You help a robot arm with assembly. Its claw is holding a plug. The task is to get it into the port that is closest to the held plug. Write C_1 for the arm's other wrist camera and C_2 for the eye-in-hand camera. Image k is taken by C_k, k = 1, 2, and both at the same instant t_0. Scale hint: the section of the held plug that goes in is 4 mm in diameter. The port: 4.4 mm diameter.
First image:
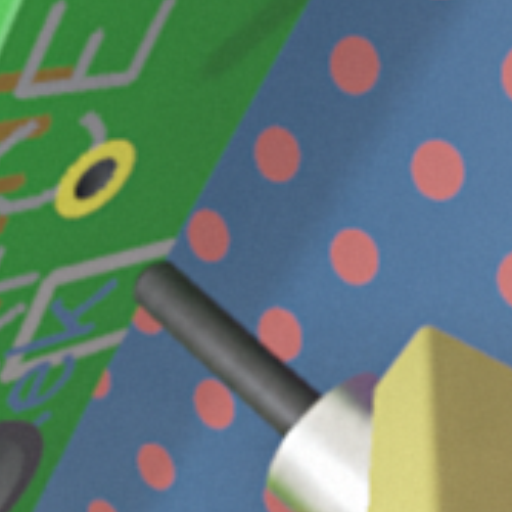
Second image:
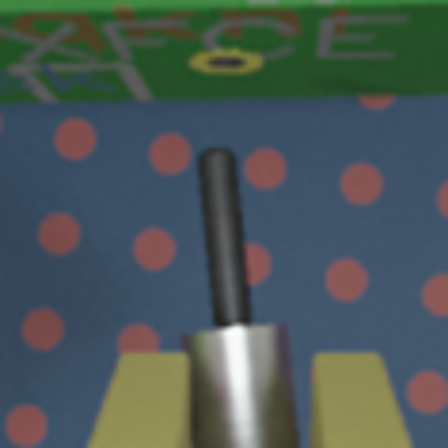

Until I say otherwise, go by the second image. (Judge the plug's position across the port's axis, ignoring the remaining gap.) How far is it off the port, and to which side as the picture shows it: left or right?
1.2 mm to the left
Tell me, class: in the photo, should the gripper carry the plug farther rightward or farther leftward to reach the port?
It should carry it farther rightward.
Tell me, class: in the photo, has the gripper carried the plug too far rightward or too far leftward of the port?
It has carried it too far leftward.
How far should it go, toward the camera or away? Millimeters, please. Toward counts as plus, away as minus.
-2.0 mm
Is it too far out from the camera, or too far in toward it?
Too far in toward the camera, 2.0 mm.
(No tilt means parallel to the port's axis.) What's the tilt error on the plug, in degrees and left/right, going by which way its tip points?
5° left
